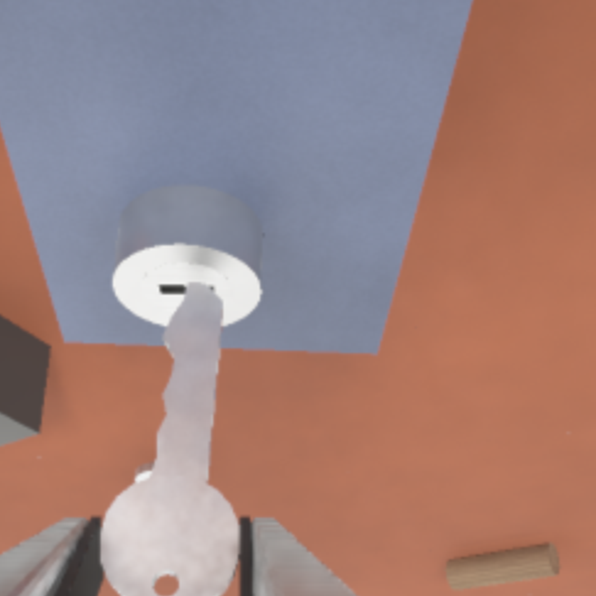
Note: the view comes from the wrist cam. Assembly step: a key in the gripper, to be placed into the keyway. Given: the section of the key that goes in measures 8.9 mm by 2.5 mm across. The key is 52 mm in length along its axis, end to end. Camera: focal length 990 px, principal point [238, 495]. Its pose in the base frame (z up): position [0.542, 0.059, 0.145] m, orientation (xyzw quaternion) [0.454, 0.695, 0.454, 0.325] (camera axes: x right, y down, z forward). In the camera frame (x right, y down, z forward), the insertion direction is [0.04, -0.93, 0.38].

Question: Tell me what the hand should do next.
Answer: Swing the key's tail end 7 degrees to the near side, pivoting on its tip. Shift the key 1.5 mm left and 4.5 mm to the far side. Then slide it straight in.
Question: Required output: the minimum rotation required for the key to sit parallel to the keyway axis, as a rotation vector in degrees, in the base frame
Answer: [0, -7, 0]
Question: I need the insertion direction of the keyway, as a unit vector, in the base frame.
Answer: [0.00, 0.00, -1.00]
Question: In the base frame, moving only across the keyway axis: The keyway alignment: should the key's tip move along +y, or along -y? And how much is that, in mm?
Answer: -y, 0.1 mm
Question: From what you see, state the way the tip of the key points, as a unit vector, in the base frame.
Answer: [-0.12, -0.01, -0.99]
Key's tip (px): [196, 286]
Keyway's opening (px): [187, 289]
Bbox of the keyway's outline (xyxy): [158, 283, 215, 295]
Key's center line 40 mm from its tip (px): [171, 532]
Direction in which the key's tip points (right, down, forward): [0.08, -0.96, 0.27]
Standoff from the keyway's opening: 2.2 mm
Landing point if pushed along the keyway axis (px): [197, 274]
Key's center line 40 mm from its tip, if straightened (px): [181, 523]
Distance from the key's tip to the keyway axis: 4.7 mm
